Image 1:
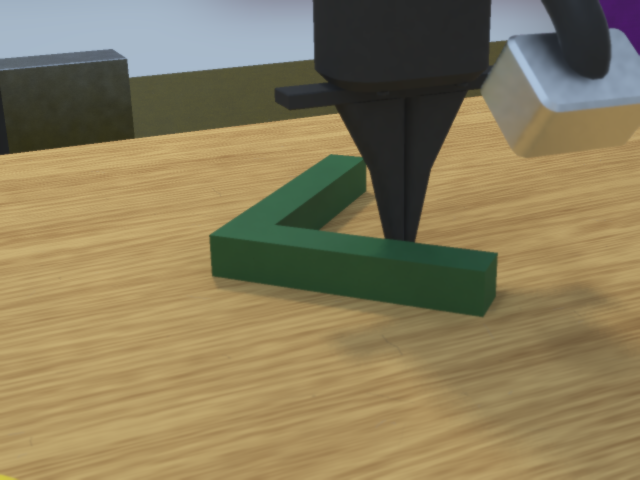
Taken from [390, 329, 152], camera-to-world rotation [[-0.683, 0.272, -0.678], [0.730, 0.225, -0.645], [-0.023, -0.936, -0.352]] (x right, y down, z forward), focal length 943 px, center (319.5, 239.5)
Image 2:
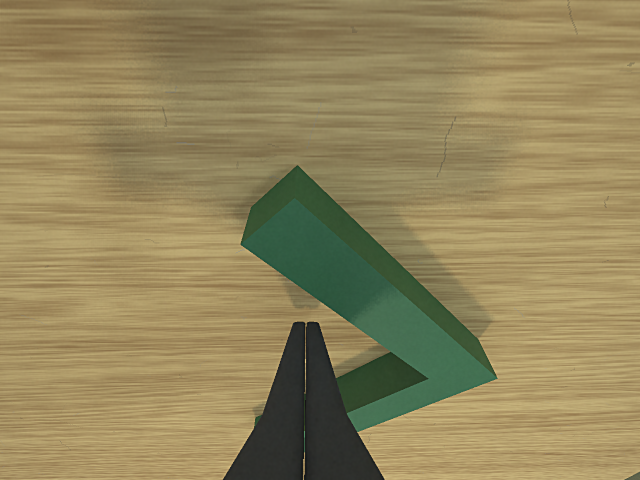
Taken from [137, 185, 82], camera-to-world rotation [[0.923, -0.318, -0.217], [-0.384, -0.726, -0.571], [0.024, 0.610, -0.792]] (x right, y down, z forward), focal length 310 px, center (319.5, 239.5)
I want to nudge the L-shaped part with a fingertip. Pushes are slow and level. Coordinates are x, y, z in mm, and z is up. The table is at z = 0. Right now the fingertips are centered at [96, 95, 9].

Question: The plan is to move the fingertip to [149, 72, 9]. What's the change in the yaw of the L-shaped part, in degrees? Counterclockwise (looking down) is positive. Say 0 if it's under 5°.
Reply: -22

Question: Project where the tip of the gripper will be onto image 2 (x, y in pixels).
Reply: [456, 327]

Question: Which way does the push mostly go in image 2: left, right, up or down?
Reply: right

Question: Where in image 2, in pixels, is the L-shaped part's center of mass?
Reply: [360, 364]

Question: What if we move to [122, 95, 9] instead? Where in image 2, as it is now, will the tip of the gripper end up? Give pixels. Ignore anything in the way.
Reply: [370, 310]

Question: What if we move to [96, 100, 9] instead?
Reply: [301, 323]

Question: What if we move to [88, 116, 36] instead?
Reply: [249, 376]
